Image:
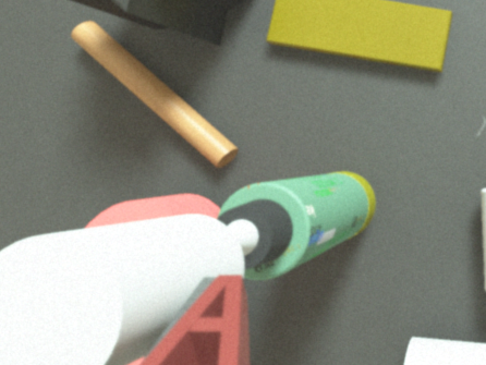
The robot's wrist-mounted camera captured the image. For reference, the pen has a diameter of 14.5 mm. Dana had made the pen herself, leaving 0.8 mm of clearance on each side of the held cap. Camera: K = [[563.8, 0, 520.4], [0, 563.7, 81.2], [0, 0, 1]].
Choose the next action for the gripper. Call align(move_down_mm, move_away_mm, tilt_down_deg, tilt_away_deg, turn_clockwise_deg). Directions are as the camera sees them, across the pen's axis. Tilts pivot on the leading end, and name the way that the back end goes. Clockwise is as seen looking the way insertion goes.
align(-2.8, -1.0, 2, -1, 0)
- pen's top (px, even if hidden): (224, 243)
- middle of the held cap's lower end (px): (189, 271)
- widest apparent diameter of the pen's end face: 23 px
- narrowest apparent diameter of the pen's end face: 22 px
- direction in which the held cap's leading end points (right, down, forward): [0.00, 0.15, 0.99]
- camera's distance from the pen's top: 12.9 cm
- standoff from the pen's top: 12 mm
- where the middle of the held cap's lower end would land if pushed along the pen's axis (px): (223, 258)
